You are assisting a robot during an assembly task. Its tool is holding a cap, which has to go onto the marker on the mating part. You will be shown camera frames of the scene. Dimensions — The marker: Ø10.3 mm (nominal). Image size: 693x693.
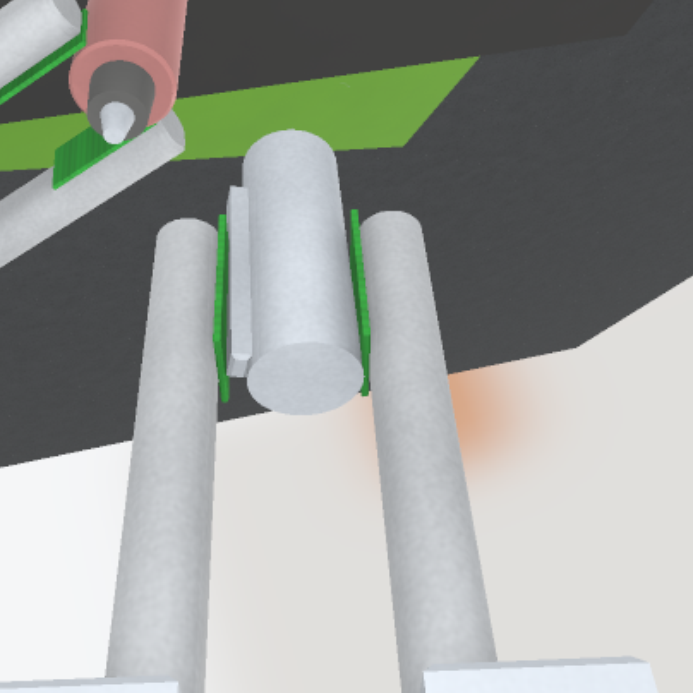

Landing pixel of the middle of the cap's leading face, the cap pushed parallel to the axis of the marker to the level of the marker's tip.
[289, 153]
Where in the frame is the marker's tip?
[113, 135]
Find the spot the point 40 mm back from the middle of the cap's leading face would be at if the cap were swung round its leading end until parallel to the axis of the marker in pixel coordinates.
[296, 375]
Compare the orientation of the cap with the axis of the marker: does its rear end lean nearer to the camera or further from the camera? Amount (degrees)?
further, 0.4 degrees
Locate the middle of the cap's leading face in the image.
[289, 166]
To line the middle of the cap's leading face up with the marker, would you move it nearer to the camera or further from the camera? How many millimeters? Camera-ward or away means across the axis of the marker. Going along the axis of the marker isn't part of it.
0 mm
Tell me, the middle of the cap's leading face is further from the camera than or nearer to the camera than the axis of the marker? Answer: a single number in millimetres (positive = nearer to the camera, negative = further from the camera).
0
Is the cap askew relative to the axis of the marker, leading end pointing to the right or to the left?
left
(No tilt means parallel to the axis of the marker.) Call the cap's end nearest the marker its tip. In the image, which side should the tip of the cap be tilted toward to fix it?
Right
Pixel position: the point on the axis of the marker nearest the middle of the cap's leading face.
[111, 148]
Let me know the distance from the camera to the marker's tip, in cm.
14.6 cm
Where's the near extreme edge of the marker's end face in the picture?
[113, 127]
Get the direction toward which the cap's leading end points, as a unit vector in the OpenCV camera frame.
[-0.06, -0.70, 0.71]
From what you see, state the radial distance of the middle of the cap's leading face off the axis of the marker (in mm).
26 mm
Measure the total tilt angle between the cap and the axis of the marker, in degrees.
1.7 degrees
